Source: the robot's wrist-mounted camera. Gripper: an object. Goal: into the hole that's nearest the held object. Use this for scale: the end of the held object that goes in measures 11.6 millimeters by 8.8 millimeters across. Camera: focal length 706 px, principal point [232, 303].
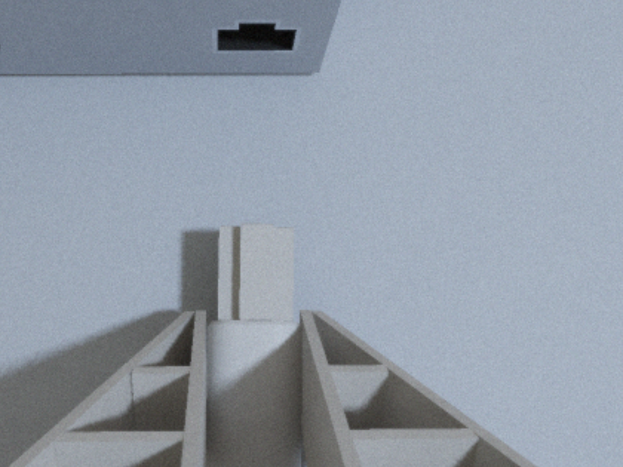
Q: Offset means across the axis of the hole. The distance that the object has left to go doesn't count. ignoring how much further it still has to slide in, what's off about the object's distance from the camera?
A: it's too far

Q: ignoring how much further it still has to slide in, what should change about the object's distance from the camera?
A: make it closer
